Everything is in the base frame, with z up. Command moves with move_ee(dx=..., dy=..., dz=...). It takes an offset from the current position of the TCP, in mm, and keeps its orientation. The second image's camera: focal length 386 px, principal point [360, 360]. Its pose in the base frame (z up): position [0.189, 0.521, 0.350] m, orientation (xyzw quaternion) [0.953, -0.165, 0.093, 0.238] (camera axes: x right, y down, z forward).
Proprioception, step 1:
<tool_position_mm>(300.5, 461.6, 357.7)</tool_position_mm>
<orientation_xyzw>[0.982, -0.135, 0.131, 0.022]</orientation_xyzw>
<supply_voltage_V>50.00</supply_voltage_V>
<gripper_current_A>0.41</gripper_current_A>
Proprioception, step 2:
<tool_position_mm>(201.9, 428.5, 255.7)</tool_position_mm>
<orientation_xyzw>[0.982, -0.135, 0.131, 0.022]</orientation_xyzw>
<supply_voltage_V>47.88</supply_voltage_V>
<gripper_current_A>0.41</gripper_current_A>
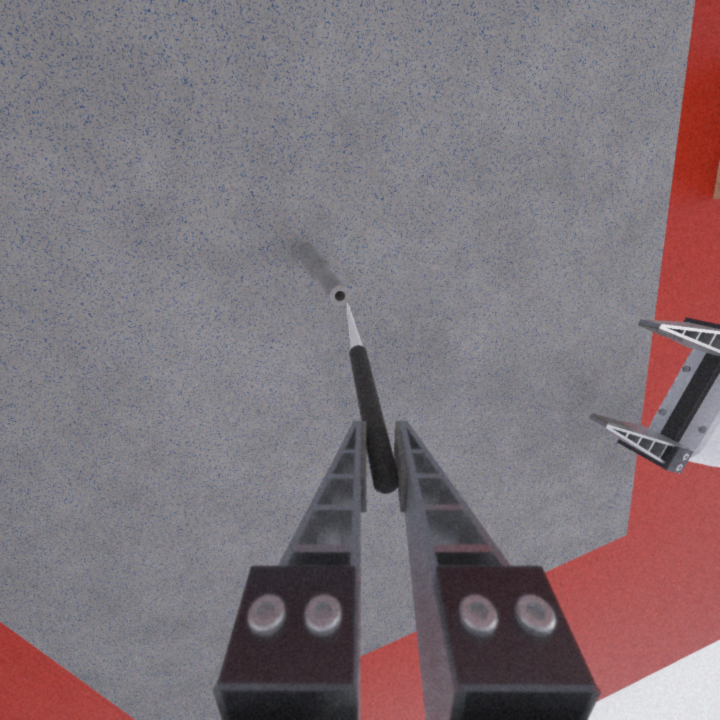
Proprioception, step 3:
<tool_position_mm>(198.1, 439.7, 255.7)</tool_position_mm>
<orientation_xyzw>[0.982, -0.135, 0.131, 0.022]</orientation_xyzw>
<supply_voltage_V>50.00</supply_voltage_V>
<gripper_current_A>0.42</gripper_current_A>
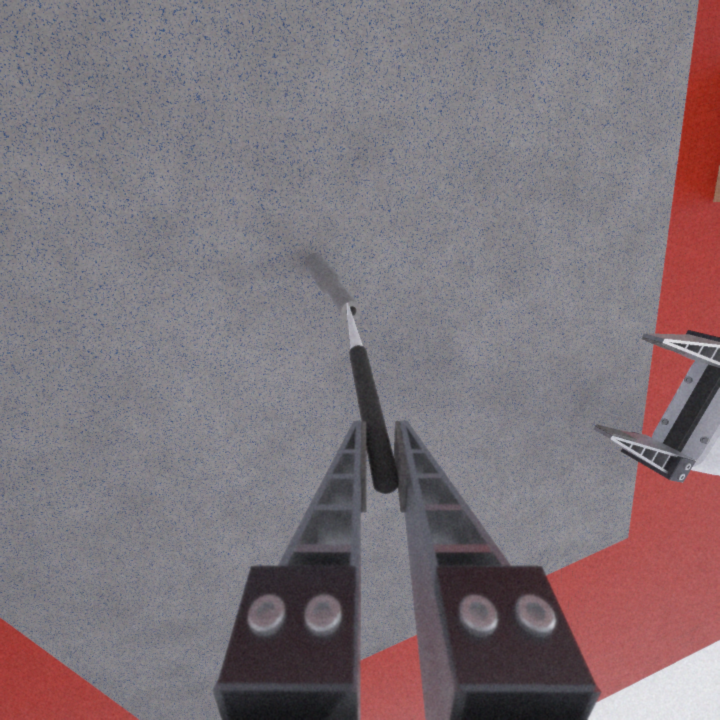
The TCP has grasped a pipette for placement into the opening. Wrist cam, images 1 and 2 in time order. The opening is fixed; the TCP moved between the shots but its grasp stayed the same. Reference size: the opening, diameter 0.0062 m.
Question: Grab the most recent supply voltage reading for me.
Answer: 50.00 V

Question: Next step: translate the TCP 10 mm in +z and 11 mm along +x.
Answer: move_ee(dx=11.0, dy=0.0, dz=10.0)
